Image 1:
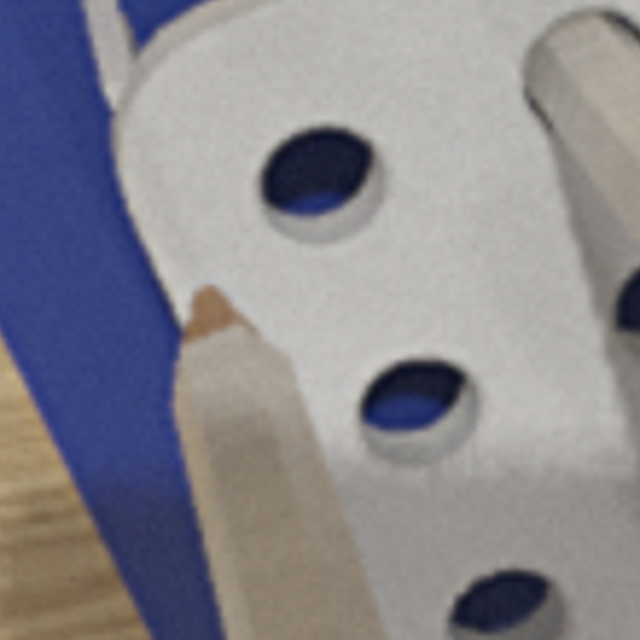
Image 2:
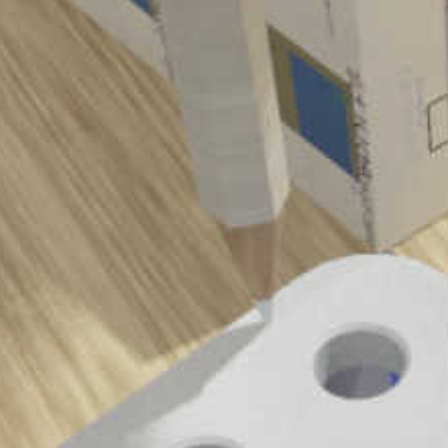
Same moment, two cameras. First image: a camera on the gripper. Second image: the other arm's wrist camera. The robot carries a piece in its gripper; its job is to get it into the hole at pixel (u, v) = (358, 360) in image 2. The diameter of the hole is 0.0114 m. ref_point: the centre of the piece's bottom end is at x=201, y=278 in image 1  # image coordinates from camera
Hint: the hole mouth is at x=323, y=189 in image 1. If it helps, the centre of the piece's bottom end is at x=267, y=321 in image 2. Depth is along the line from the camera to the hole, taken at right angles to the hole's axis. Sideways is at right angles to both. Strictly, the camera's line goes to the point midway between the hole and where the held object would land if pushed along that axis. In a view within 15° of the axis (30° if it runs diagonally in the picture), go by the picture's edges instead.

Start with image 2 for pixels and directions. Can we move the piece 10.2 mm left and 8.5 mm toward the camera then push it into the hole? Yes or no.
No. That move goes the wrong way. Shift the piece 10.2 mm right and 8.5 mm toward the camera. Then push it straight in.
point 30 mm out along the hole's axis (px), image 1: x=389, y=339
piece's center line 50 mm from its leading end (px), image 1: x=287, y=574
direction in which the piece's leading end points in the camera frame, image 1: [-0.02, -0.39, 0.92]
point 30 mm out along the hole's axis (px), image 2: x=335, y=170
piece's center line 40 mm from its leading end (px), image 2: x=219, y=52
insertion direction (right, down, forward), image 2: [0.00, 0.61, 0.79]
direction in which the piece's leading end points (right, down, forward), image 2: [-0.01, 0.61, 0.79]
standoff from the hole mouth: 0.2 mm
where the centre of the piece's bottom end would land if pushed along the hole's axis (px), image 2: x=267, y=321
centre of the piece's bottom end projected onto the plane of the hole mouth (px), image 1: x=201, y=277

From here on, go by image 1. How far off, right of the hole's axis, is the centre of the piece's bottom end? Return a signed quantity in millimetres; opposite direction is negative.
-12.6
